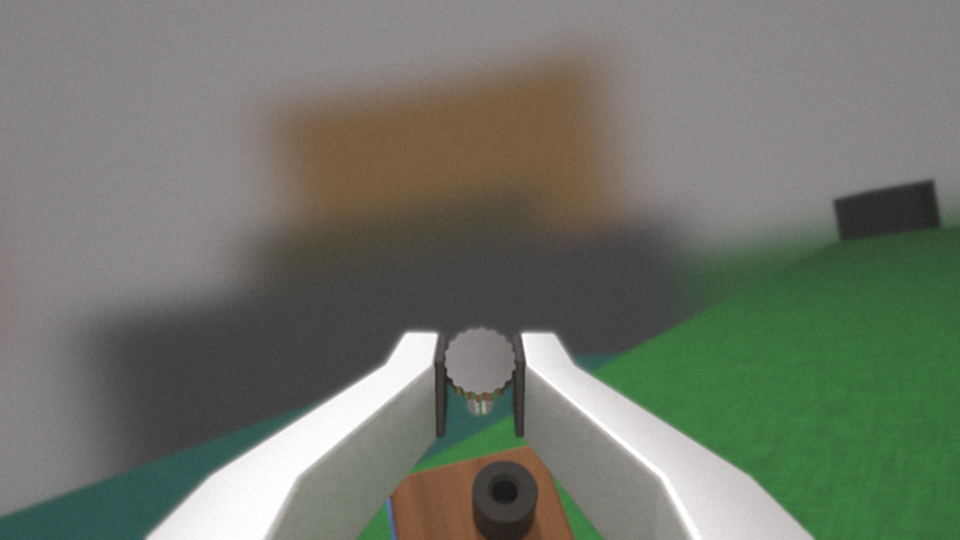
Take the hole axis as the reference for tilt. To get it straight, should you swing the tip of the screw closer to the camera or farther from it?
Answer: closer
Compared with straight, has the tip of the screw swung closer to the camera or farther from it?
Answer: farther
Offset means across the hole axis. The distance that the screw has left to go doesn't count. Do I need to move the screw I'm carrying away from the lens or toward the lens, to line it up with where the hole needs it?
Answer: I need to move it toward the lens.
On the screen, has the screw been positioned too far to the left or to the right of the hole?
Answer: It has been positioned too far to the left.
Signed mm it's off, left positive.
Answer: 7.1 mm
